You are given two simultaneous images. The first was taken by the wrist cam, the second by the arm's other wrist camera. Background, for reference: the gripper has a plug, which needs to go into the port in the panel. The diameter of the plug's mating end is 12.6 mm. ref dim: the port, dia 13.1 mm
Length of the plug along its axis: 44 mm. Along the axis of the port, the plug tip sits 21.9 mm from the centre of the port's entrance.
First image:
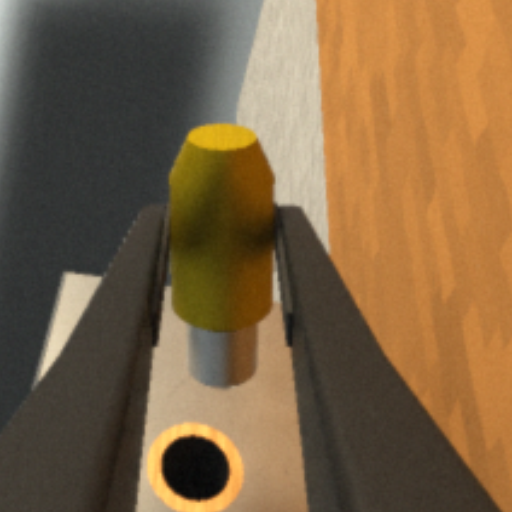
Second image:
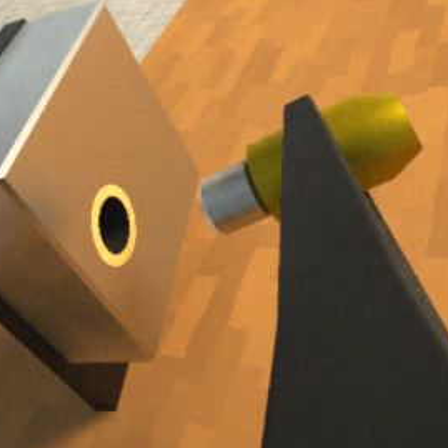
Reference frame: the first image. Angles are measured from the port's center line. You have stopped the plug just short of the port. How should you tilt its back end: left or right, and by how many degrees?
Right, 11°

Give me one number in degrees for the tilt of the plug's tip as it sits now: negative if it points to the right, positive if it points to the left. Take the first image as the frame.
-11°

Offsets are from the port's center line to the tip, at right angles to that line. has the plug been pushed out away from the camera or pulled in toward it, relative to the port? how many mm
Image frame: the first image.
pushed out away from the camera, 2.4 mm

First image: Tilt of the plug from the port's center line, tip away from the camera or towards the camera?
Towards
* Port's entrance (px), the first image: (195, 467)
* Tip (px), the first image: (222, 372)
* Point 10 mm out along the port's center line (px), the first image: (203, 429)
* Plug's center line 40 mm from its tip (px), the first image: (222, 158)
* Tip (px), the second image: (208, 209)
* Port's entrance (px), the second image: (114, 224)
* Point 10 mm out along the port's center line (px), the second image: (154, 220)
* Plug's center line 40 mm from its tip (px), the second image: (389, 129)
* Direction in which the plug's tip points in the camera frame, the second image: [-0.84, 0.43, 0.32]
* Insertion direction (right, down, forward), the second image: [-0.90, 0.18, 0.40]
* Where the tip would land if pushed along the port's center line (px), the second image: (120, 221)
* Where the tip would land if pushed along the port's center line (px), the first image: (203, 457)

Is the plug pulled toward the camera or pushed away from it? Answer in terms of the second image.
pushed

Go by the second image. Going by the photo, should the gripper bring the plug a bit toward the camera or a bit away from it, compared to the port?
A bit toward the camera, 2.5 mm.

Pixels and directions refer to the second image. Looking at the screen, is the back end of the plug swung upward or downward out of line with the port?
upward
